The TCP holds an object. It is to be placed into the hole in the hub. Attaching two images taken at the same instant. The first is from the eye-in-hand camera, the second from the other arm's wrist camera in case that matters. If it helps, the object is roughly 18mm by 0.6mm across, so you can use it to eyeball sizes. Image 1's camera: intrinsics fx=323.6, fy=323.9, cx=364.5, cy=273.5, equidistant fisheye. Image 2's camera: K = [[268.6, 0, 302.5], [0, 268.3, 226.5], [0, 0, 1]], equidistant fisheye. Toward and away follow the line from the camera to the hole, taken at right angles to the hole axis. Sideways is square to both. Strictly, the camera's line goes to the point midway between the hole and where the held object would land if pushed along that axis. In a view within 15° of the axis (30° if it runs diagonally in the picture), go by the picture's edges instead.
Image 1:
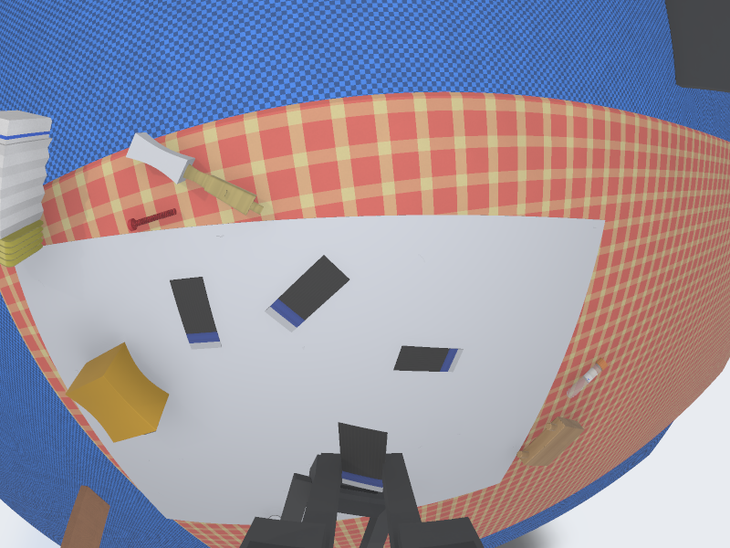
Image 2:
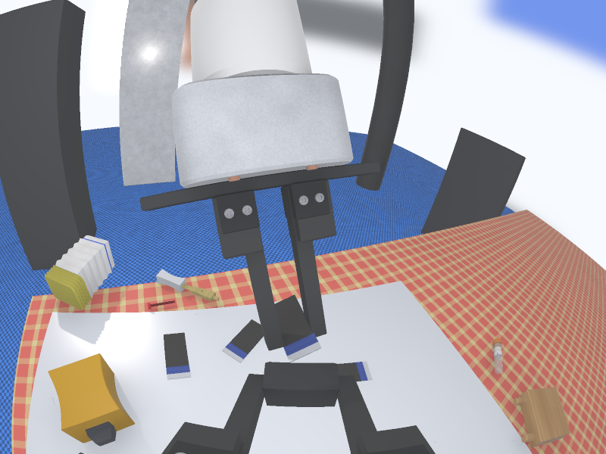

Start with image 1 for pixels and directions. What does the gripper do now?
Tilt the object's rear end 18 deg to the right and 12 deg further from the camera, pivoting on its tip. Turn it 18 deg anticlockwise, as seen from its rear end. Shift the object 1.2 mm to the left and 2.1 mm further from the camera. Then slide it straight in.

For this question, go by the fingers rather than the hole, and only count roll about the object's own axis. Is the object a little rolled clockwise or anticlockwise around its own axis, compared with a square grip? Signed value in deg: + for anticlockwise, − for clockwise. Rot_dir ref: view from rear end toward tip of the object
-16
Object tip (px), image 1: [362, 487]
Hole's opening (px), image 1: [357, 489]
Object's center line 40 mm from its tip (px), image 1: [362, 429]
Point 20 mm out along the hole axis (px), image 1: [375, 465]
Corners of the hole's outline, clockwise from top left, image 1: [337, 483], [377, 490], [377, 493], [337, 486]
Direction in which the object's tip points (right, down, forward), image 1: [-0.01, 0.94, 0.35]
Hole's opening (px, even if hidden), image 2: [305, 366]
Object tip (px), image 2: [305, 355]
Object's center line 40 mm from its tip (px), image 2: [282, 302]
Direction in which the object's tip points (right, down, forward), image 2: [0.35, 0.49, -0.80]
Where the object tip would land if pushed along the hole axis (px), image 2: [305, 364]
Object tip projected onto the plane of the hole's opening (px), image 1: [357, 493]

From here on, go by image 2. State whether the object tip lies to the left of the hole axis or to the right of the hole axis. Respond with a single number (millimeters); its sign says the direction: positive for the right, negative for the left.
0.0
